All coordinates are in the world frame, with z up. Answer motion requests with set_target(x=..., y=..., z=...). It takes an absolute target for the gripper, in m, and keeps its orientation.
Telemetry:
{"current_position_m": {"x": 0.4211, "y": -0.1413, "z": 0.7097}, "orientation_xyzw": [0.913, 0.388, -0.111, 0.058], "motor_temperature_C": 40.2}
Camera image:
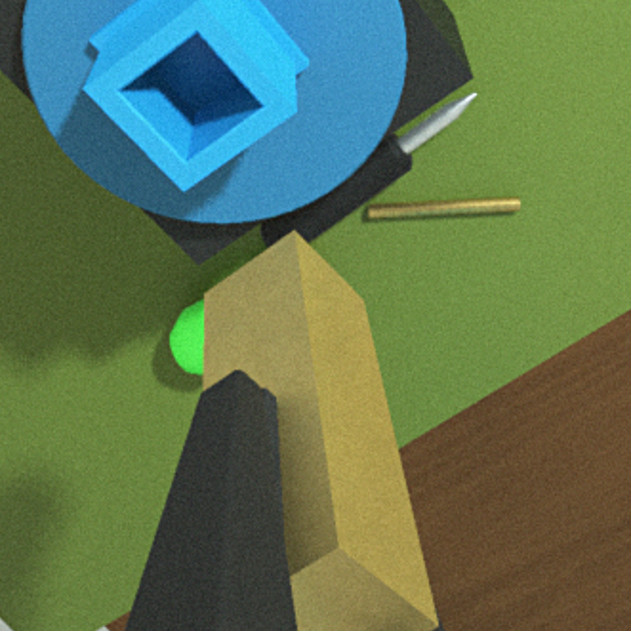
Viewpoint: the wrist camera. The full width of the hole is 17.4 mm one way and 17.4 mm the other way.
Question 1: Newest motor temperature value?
40.2 C

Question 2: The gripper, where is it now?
{"x": 0.4211, "y": -0.1413, "z": 0.7097}
